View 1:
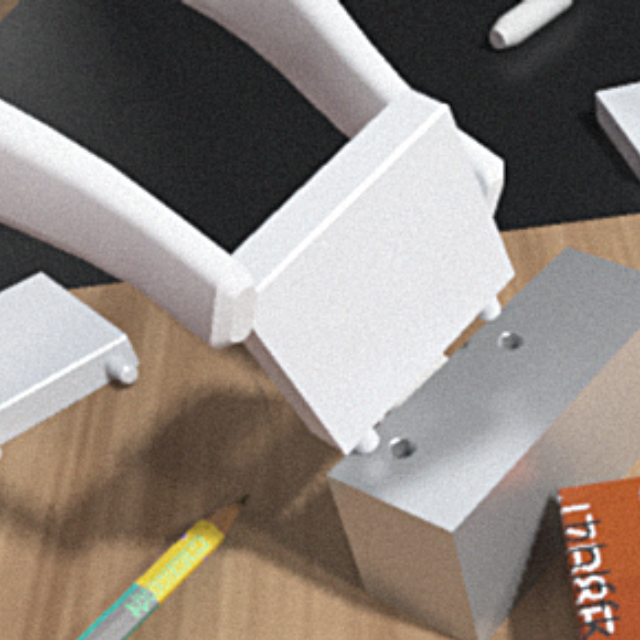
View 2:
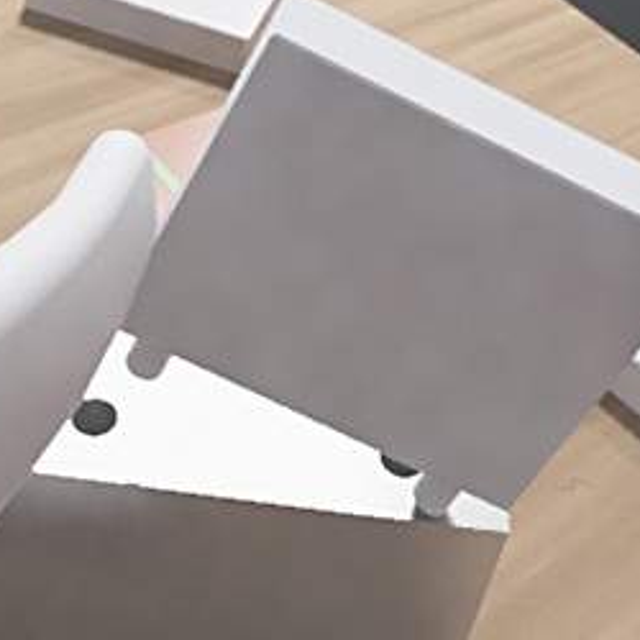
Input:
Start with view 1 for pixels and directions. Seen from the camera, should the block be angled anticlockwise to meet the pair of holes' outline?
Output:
Yes
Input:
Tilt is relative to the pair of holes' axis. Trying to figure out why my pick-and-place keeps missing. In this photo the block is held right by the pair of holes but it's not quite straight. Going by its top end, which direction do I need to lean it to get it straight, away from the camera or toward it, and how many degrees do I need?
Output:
Away from the camera, 10.5°
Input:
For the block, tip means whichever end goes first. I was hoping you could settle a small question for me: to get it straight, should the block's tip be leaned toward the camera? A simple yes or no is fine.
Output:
Yes
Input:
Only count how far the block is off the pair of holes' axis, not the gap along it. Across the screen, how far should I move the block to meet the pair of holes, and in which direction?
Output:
5.0 mm to the right
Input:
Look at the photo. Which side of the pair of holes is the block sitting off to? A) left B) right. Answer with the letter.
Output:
A
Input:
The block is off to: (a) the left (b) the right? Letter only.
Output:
a
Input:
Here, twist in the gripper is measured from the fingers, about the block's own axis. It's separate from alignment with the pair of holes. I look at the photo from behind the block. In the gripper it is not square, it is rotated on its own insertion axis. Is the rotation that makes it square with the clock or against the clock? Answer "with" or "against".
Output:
against
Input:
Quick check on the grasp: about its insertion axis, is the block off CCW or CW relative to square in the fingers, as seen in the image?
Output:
CW
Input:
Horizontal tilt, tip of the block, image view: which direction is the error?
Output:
Right
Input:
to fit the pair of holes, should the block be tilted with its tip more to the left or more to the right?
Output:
left
